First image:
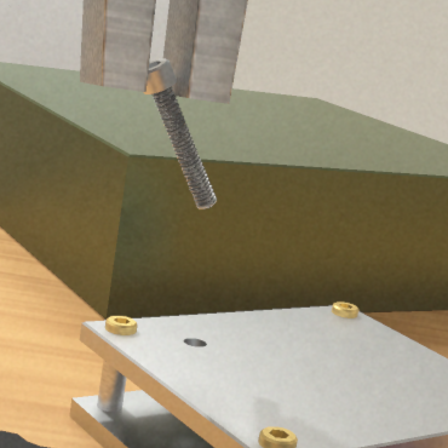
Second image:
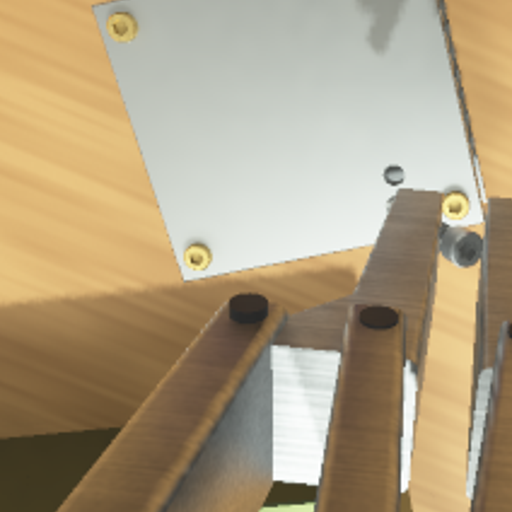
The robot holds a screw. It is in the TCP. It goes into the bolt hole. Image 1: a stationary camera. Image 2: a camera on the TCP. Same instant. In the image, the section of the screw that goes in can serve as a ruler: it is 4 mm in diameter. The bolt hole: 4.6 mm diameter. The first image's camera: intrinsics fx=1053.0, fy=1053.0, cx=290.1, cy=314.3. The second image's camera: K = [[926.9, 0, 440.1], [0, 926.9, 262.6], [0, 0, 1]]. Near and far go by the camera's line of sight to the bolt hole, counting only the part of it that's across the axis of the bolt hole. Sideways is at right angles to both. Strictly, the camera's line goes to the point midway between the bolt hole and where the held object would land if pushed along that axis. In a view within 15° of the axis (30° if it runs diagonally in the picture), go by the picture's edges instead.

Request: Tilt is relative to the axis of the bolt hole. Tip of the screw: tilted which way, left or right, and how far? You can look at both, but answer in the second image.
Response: 29.2° to the left

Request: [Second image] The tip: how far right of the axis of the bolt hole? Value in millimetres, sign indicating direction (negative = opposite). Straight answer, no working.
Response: +2.2

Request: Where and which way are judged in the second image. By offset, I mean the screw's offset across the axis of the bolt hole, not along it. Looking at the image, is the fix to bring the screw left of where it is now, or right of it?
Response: The fix is to bring it left.

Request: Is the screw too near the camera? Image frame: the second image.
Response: Yes
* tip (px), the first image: x=207, y=204
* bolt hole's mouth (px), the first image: x=195, y=342
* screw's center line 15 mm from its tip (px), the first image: x=177, y=130
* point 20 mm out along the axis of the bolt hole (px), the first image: x=211, y=244
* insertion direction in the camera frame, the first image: [-0.18, 0.94, 0.30]
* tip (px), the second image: x=394, y=205
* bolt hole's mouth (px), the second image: x=394, y=175
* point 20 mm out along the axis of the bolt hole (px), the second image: x=383, y=201
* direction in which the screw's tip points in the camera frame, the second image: [-0.47, -0.32, 0.82]
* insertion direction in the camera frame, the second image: [0.05, -0.34, 0.94]
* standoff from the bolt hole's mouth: 28.1 mm
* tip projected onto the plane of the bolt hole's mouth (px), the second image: x=407, y=167
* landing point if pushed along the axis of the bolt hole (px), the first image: x=183, y=345

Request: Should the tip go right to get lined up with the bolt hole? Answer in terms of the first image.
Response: yes
